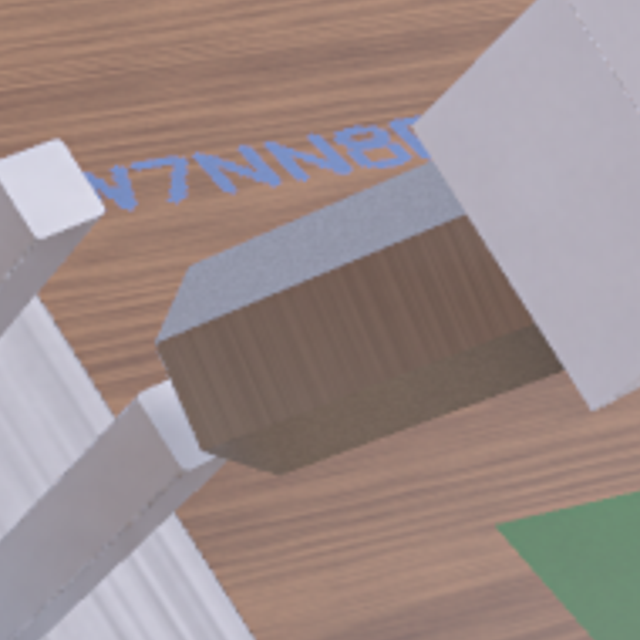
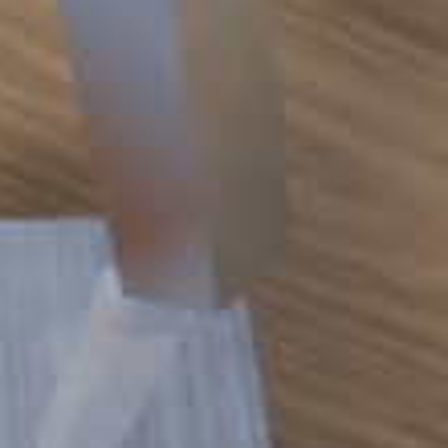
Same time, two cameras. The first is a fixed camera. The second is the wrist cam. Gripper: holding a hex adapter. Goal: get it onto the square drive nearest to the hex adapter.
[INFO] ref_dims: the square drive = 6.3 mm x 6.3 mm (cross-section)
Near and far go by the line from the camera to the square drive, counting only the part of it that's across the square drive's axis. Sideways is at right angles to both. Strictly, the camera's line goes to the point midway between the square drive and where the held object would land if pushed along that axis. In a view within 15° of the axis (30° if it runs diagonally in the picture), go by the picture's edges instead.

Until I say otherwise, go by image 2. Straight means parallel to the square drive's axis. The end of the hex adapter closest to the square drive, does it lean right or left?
It leans right.
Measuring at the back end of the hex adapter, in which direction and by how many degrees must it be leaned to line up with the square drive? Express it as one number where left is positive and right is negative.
-21°
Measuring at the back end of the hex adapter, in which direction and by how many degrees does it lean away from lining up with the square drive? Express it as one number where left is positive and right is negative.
+21°
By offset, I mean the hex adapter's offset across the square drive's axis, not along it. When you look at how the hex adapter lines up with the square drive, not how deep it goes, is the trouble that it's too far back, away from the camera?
Yes
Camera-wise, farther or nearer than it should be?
Farther
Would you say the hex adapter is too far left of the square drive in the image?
No
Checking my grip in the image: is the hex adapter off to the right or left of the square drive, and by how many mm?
Right, 2.0 mm
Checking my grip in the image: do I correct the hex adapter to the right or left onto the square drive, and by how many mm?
Left, 2.0 mm
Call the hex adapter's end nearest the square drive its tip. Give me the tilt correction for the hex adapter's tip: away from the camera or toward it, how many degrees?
Away from the camera, 4°
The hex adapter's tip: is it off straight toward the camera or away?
Toward, by 4°.
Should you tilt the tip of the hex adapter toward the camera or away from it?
away
